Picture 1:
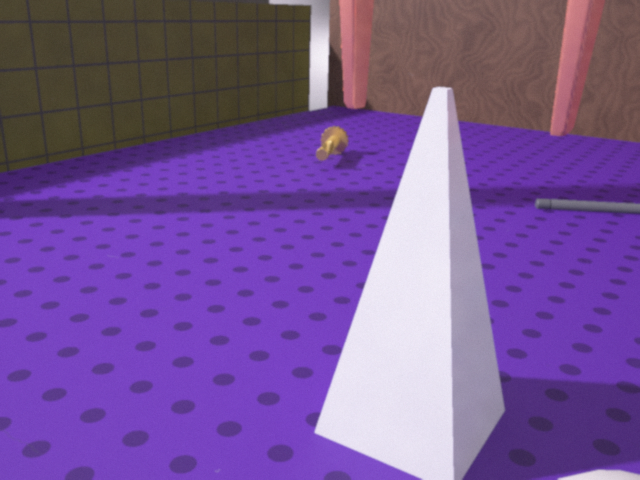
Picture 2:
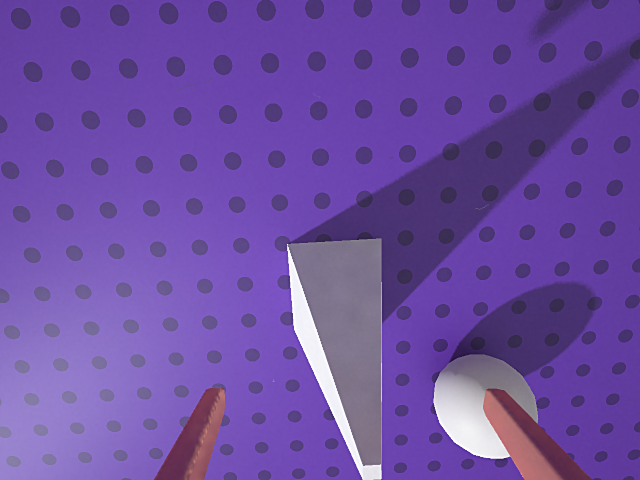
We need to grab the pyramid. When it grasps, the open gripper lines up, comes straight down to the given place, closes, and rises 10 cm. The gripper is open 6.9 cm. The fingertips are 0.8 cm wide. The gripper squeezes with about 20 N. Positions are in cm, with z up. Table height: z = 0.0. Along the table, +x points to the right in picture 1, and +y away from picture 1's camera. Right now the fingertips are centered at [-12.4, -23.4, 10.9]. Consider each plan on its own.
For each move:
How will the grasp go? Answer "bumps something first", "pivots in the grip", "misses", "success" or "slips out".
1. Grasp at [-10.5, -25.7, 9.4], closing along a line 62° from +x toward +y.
misses
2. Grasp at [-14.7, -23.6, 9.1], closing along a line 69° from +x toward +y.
misses
